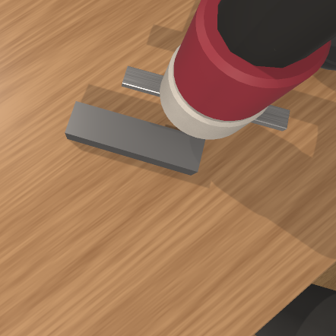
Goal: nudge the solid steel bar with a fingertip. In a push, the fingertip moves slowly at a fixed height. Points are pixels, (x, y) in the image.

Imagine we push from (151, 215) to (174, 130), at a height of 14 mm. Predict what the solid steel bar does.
It slides, and turns counterclockwise by about 30° (seen from above).
